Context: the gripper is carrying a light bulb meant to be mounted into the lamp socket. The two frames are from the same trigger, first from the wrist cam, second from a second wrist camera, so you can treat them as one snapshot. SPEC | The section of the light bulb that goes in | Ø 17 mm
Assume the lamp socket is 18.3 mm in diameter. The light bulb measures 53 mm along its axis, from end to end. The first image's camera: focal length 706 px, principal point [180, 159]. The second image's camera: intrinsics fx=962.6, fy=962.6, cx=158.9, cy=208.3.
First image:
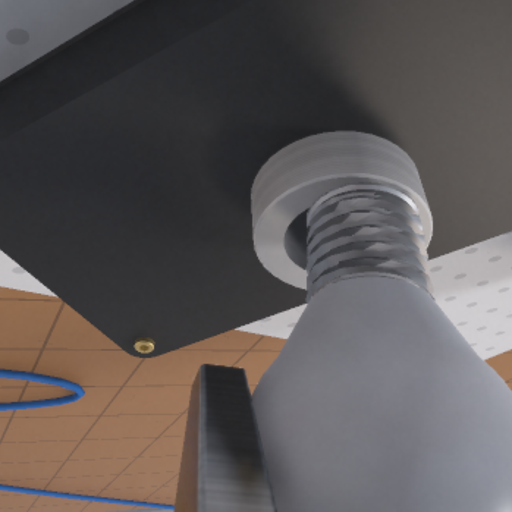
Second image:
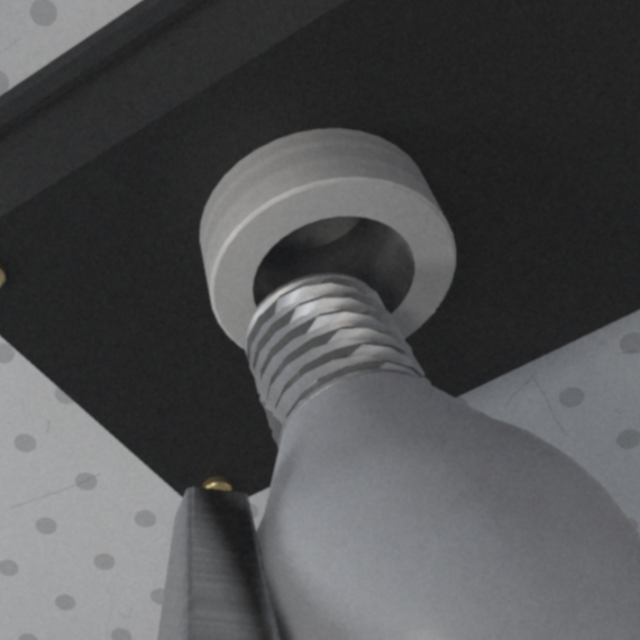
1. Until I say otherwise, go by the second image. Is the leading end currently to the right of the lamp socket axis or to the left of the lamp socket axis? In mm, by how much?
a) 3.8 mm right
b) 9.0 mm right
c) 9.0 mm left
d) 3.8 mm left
d
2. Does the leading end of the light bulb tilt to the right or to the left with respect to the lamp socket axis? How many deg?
Left, 6°
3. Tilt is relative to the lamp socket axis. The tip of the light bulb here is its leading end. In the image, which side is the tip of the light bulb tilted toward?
Left
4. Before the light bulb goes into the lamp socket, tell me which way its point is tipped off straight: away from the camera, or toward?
Away
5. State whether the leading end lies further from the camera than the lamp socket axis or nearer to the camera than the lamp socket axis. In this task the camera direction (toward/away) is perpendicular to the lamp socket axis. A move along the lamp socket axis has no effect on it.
Further
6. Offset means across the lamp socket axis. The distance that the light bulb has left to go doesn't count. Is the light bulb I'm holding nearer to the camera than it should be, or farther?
It's farther than it should be.
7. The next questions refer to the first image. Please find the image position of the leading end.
[362, 217]
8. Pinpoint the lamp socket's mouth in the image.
[342, 239]
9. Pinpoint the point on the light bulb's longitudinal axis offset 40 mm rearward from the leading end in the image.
[385, 492]
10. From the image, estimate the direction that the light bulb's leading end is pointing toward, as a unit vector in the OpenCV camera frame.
[0.12, -0.71, 0.70]
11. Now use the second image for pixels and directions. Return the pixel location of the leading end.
[313, 328]
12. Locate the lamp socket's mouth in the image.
[333, 281]
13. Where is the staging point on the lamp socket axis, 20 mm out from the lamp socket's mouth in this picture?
[381, 419]
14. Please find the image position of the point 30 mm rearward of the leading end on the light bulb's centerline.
[412, 544]
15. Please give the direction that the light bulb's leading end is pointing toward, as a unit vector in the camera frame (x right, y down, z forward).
[-0.16, -0.53, 0.83]
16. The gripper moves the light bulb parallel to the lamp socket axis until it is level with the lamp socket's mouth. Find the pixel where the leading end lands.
[311, 323]
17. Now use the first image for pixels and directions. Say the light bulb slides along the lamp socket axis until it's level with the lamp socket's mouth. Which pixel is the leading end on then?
[361, 212]
